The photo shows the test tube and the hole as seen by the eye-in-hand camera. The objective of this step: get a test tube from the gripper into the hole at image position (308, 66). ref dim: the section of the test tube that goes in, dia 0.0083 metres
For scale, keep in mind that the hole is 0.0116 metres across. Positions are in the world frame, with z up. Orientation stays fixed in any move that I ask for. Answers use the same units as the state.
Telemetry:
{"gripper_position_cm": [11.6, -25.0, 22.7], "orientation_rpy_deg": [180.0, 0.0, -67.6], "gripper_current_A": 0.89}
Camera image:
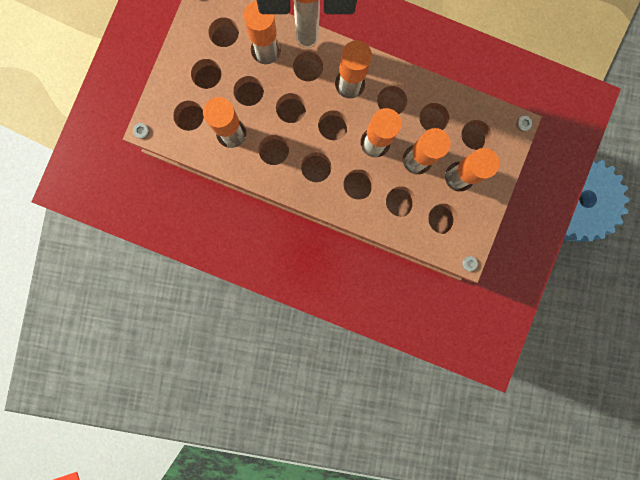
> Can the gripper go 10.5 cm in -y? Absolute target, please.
[11.6, -35.5, 22.7]
